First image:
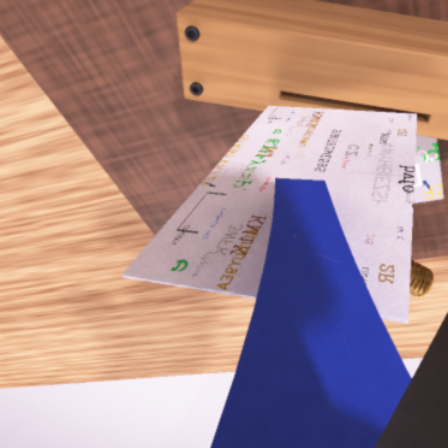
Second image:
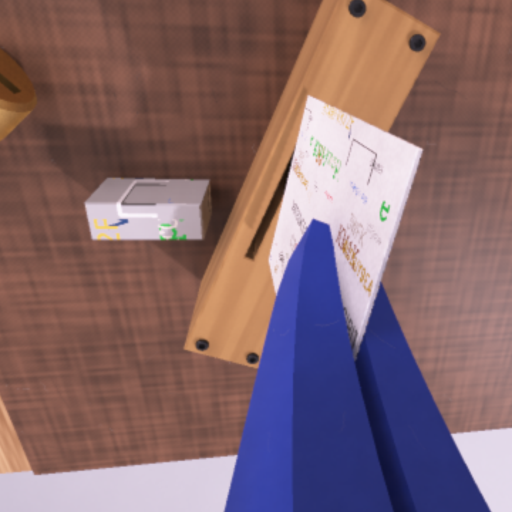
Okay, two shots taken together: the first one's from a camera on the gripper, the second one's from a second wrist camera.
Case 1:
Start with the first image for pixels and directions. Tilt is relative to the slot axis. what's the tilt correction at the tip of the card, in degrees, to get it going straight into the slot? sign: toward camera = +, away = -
+4°
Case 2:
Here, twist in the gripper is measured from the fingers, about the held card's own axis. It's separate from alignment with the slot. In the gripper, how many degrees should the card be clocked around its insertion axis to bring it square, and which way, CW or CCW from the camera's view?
10° CW
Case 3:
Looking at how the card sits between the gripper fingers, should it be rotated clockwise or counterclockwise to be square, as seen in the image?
Clockwise
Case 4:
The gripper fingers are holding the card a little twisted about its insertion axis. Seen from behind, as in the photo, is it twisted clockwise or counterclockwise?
Counterclockwise
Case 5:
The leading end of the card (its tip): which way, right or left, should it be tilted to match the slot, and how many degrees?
Left, 8°
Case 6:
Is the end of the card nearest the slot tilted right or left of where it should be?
right
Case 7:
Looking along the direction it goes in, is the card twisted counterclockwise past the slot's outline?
Yes.
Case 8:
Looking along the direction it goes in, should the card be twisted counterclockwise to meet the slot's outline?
No.
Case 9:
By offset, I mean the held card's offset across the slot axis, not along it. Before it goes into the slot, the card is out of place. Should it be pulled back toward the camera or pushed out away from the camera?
Pushed out
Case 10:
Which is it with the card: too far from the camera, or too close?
Too close to the camera, 1 mm.
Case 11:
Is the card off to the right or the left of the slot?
It's off to the left.
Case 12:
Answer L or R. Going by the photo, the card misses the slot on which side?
L
